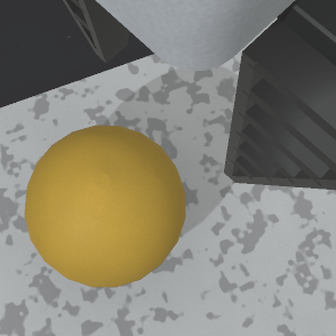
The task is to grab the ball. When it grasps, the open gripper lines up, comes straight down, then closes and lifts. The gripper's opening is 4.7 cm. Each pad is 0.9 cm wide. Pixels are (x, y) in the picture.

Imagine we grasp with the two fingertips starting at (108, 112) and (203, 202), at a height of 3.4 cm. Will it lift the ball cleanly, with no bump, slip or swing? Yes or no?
No
